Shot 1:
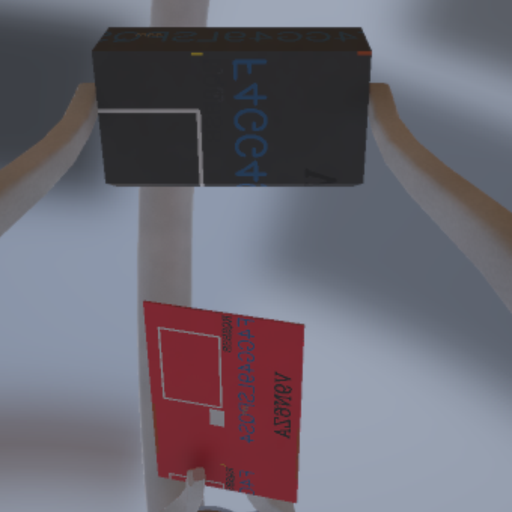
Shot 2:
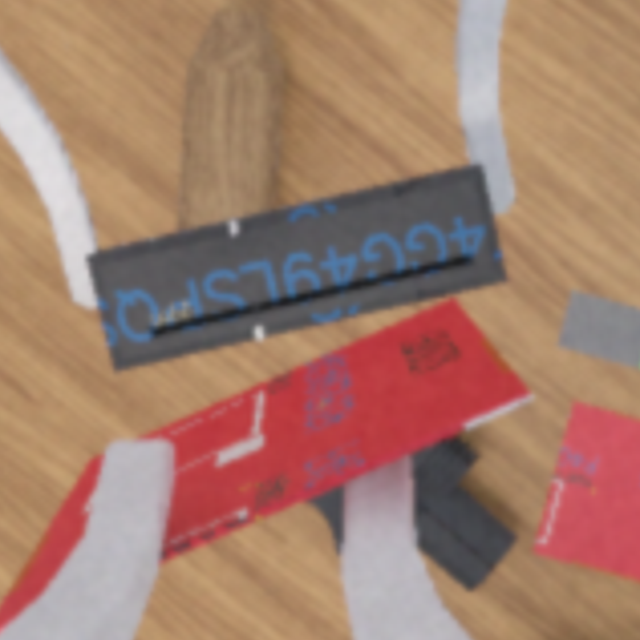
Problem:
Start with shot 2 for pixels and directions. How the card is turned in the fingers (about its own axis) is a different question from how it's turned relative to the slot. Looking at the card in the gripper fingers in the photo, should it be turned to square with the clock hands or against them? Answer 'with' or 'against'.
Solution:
with
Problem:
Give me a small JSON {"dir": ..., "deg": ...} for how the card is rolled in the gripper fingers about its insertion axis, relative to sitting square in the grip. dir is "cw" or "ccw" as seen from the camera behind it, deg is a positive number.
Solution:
{"dir": "ccw", "deg": 26}
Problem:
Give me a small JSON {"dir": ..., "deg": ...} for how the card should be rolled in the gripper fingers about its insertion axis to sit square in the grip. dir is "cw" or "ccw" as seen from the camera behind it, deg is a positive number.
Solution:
{"dir": "cw", "deg": 26}
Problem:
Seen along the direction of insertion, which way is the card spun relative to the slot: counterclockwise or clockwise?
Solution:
It's spun counterclockwise.
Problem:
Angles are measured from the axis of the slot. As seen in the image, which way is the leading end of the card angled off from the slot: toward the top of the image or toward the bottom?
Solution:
top
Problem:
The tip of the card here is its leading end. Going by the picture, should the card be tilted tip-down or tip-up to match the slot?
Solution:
tip-down
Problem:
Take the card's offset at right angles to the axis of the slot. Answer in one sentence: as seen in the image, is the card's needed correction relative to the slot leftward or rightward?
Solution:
Its needed correction is rightward.
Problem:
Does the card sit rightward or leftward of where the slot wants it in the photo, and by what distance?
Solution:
Leftward, 6 mm
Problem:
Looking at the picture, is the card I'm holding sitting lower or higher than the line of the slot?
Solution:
lower
